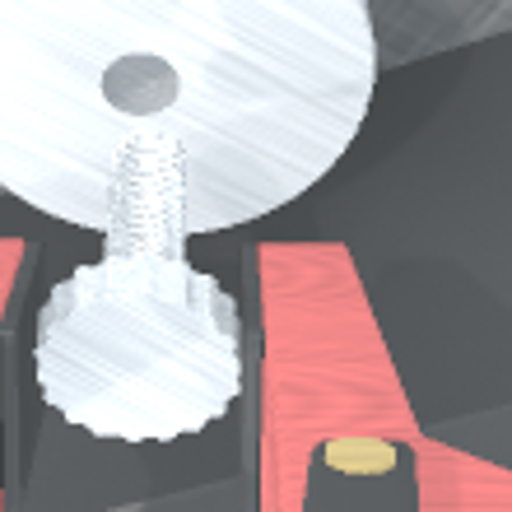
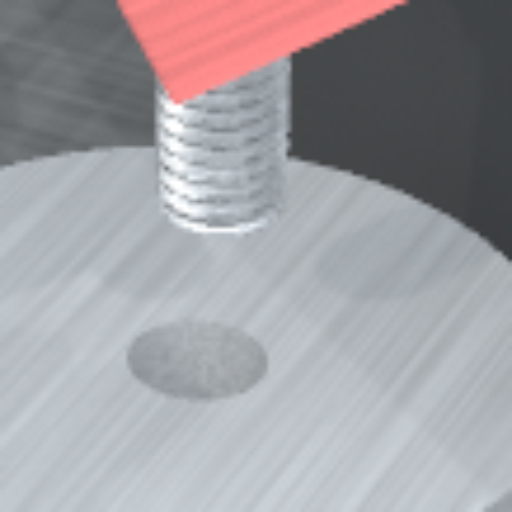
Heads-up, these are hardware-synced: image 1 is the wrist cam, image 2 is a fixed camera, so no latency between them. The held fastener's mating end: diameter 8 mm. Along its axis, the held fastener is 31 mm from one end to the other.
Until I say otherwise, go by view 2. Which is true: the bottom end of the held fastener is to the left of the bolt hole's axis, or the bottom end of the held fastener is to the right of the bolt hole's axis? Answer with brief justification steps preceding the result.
Tip at (220, 201), bolt hole at (197, 359)
Gap along the axis ≈ 10.7 mm
Pushed straight in, it lands at (212, 351)
Its miss has a component of 14.5 px to the right
Scale that way ≈ 16.34 px/mm
Offset = 14.5 / 16.34 = 0.9 mm
Answer: Right
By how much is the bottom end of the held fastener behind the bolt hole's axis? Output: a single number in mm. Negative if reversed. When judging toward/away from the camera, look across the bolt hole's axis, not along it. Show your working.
View 2: tip at (220, 201), bolt hole at (197, 359)
View 1: tip at (149, 157), bolt hole at (140, 84)
Let g be the gap along the axis, d the offset away from view 2's camera, and s the offset to the right in view 2
s ≈ 0.9 mm
In view 2 it looks 9.4 mm out along the axis: 0.83 g + 0.56 d = 9.4
In view 1 it looks 0.9 mm across the axis (right is positive): 0.99 d - 0.16 s = 0.9
Solving: g = 10.6 mm, d = 1.1 mm
Answer: +1.1
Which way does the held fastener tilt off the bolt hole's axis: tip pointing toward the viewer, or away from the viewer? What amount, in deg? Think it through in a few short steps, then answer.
Tip at (220, 201)
10 mm back along its center line: (222, 58)
If it were straight, that would be at (228, 54)
The difference has a component of 4.1 px toward the viewer
At about 8.58 px/mm, that's 4.1 / 8.58 = 0.5 mm
Its tail end leans asin(0.5 / 10) = 3° that way, so its tip points away from the viewer
Answer: Away, 3°
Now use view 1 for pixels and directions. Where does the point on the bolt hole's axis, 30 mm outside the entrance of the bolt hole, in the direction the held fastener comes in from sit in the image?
(142, 280)
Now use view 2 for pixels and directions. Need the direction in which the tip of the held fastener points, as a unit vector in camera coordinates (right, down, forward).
[0.00, 0.80, 0.59]
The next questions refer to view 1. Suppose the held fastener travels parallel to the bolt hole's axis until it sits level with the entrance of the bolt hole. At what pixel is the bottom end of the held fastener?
(148, 92)
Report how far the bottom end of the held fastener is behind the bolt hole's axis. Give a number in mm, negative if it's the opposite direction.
+1.0
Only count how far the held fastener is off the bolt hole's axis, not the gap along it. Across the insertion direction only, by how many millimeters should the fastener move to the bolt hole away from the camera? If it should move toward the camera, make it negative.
-1.0 mm
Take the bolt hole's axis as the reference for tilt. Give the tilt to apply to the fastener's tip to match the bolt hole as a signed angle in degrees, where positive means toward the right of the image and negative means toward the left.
-2°
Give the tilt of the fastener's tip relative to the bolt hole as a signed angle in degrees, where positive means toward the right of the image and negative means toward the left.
+2°
